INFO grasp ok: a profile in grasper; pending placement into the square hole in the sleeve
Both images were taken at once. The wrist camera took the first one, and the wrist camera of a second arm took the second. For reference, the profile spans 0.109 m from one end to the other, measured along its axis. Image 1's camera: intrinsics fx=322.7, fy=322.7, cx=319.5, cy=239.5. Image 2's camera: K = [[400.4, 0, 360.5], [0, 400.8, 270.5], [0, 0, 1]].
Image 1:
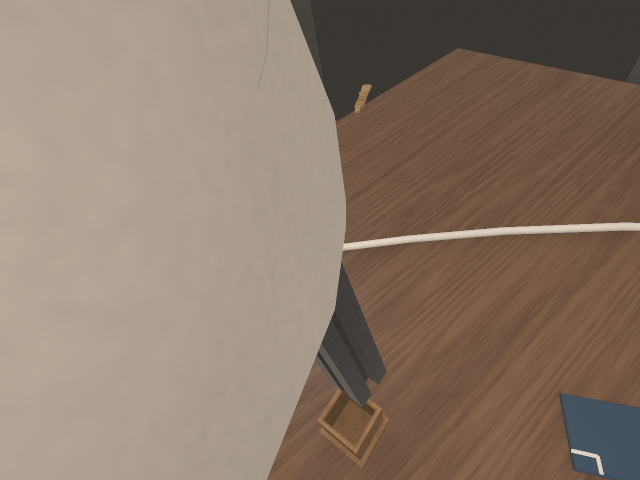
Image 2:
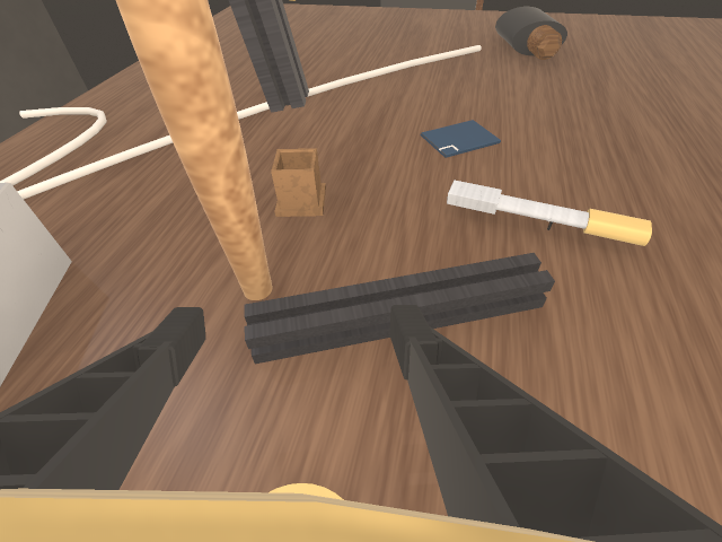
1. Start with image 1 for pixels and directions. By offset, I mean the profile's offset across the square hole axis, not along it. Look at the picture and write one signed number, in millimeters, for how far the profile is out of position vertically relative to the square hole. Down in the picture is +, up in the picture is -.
-7.5 mm

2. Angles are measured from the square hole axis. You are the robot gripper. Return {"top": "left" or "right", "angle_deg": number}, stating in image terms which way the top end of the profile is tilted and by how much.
{"top": "left", "angle_deg": 8}

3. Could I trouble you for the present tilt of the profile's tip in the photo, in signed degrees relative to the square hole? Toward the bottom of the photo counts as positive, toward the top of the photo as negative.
+6°

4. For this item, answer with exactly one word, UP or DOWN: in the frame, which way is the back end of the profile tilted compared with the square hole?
UP

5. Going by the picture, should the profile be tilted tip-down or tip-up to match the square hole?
tip-up

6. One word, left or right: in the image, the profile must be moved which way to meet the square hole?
left

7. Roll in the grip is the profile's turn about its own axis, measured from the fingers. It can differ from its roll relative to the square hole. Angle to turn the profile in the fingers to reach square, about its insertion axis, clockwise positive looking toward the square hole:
-17°

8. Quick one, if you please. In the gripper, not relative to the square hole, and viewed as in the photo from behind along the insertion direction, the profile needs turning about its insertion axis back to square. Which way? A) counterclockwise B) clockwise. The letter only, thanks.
A

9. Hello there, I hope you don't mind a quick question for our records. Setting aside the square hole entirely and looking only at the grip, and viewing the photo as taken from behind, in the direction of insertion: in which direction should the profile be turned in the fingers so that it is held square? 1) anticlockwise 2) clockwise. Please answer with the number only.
1

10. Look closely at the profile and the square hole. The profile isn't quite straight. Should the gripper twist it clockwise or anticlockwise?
anticlockwise

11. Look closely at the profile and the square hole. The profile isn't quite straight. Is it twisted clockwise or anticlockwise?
clockwise

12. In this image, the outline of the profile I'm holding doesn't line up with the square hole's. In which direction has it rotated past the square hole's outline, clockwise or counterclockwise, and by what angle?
Clockwise, 3°.
